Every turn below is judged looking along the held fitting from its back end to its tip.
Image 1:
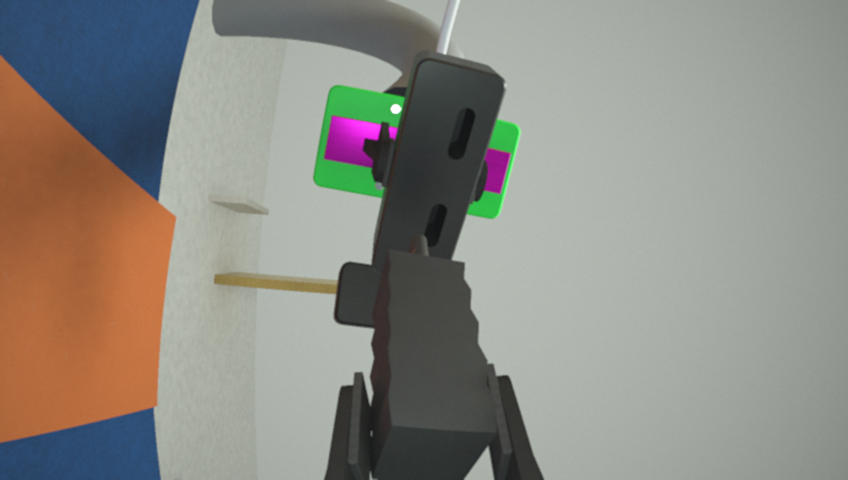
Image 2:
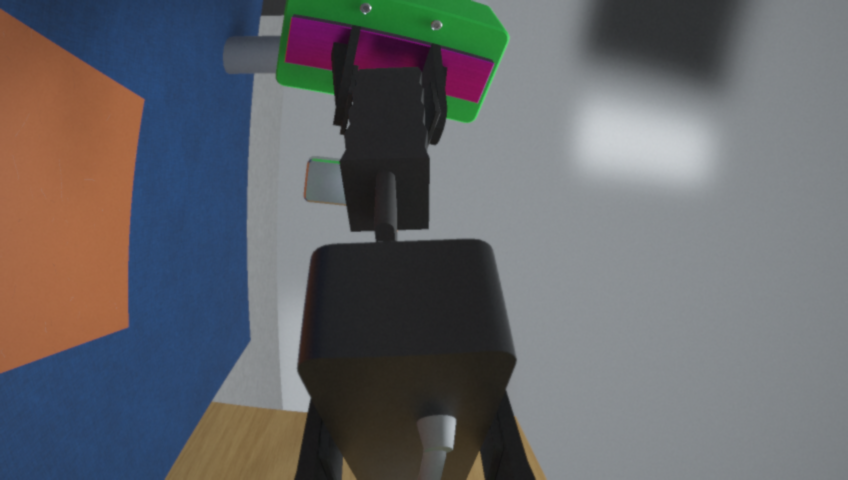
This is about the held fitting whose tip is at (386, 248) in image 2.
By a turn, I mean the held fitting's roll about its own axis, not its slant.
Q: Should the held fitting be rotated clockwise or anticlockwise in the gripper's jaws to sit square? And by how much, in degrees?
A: 17° anticlockwise
